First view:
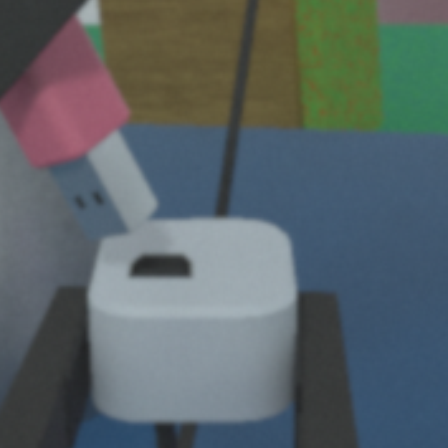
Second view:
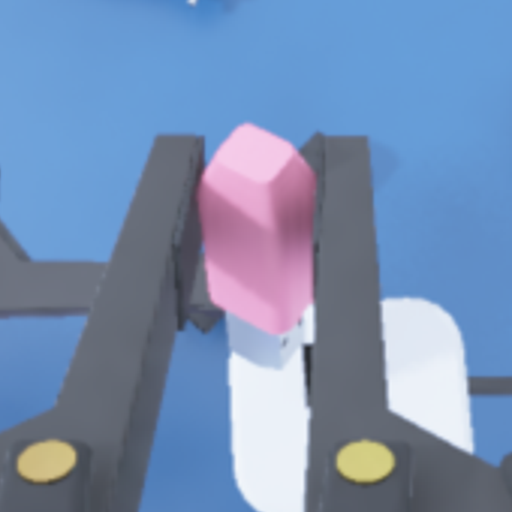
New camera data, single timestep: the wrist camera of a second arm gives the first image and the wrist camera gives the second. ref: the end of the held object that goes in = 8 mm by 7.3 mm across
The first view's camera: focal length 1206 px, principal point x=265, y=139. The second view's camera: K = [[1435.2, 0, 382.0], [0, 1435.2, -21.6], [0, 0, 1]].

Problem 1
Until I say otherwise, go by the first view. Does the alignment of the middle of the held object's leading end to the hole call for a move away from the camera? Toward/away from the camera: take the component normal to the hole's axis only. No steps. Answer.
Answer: yes
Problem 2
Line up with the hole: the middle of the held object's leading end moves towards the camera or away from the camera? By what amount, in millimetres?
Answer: 7.3 mm away
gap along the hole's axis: 9.3 mm
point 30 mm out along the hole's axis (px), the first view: x=157, y=52
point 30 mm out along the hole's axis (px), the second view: x=328, y=354
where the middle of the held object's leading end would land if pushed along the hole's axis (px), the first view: x=129, y=289
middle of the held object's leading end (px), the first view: x=127, y=223
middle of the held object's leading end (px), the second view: x=271, y=342
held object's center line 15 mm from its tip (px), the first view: x=71, y=122
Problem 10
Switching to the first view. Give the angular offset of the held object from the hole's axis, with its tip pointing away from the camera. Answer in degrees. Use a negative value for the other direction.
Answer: -4
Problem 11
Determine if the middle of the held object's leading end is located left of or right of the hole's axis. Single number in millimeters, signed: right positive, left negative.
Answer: -4.4
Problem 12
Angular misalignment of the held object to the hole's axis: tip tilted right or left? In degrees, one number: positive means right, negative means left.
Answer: 26
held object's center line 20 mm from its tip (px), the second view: x=263, y=253
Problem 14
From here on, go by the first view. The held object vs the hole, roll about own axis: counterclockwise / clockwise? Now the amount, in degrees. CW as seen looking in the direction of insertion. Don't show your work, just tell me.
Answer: 36° clockwise
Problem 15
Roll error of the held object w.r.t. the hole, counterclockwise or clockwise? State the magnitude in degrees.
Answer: 36° clockwise
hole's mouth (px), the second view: x=331, y=372
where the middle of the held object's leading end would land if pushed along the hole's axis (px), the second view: x=274, y=348
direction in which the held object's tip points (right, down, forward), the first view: [0.44, 0.86, 0.26]
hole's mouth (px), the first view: x=161, y=265
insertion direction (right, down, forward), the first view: [-0.01, 0.95, 0.30]
